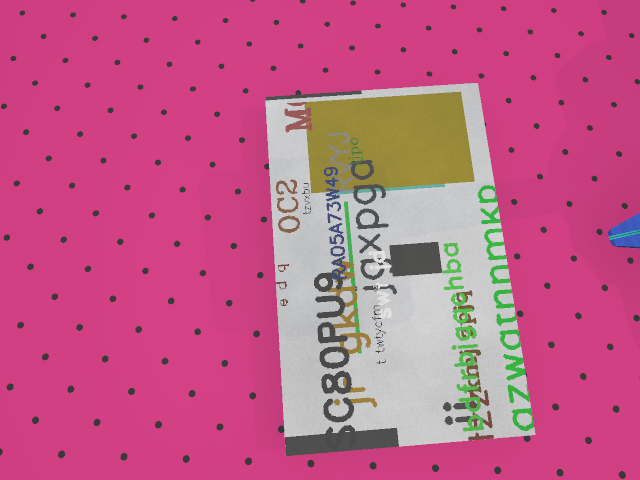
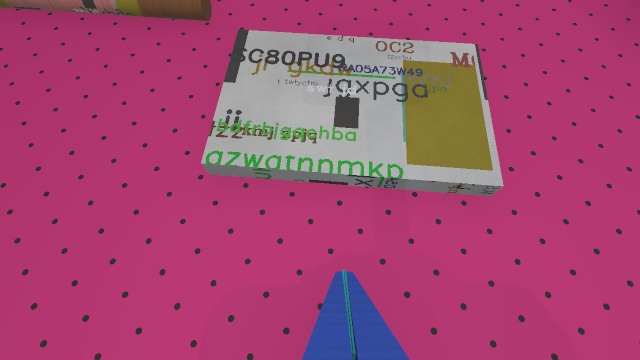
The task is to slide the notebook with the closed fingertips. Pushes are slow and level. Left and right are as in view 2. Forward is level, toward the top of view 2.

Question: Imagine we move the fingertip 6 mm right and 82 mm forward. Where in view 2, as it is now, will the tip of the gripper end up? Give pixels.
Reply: (350, 115)

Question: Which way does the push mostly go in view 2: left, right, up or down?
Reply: up

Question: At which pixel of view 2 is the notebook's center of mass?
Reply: (352, 104)

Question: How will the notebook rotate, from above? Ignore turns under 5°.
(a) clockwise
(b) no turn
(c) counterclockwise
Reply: b

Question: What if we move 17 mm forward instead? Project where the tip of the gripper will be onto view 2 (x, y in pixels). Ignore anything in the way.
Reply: (342, 239)
